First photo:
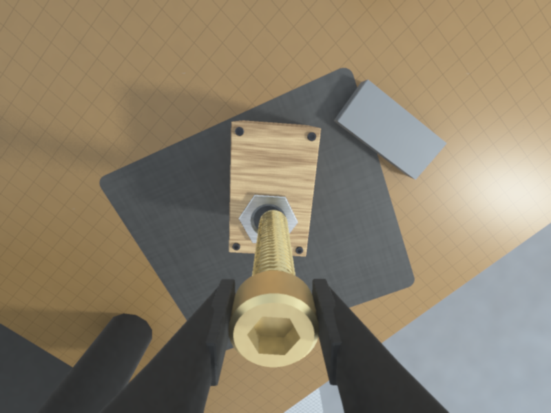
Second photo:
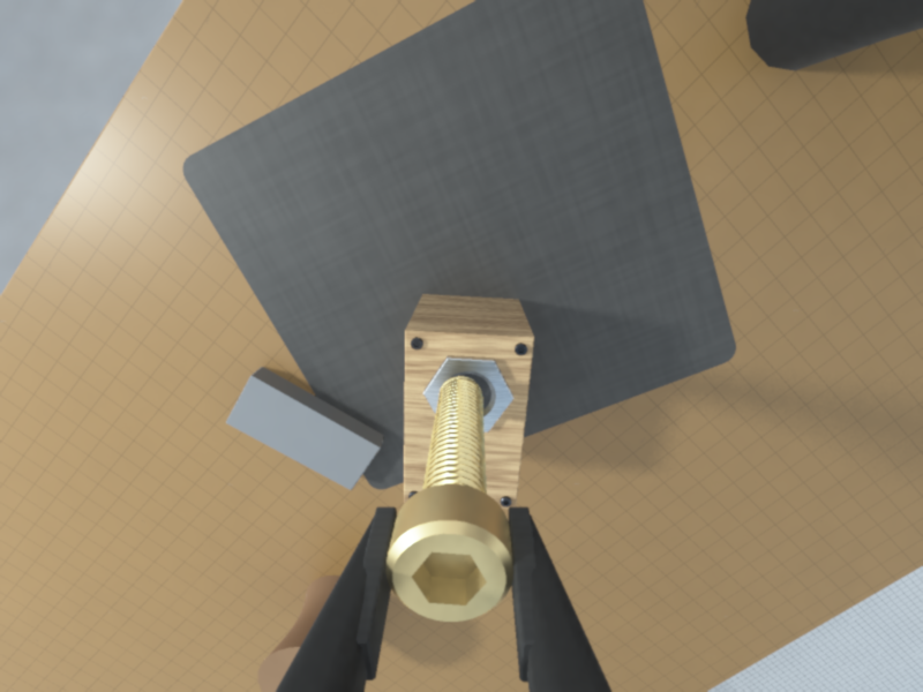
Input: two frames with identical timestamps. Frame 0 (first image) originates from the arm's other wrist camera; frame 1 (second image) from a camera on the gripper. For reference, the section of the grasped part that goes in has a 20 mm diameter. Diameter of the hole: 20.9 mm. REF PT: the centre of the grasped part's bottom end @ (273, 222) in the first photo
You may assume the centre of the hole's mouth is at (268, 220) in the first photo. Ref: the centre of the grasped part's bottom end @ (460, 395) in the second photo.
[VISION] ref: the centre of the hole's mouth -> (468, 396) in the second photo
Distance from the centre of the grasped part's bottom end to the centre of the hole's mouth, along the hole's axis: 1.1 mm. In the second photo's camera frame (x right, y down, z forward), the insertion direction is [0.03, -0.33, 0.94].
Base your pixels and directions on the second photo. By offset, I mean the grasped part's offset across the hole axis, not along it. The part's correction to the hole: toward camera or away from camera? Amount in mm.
Away from camera, 0.9 mm.
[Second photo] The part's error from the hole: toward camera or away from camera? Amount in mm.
Toward camera, 0.9 mm.
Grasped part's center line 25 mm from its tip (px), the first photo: (273, 238)
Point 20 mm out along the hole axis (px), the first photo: (267, 232)
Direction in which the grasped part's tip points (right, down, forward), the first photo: [-0.01, -0.31, 0.95]
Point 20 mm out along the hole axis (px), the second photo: (467, 417)
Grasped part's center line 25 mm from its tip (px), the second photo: (459, 422)
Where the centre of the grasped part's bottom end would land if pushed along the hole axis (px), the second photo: (460, 394)
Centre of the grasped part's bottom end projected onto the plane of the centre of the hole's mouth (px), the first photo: (273, 222)
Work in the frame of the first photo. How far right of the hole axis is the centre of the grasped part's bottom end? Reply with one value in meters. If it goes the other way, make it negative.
0.0035
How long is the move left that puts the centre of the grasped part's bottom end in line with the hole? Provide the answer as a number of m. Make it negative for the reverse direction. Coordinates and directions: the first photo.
0.0035
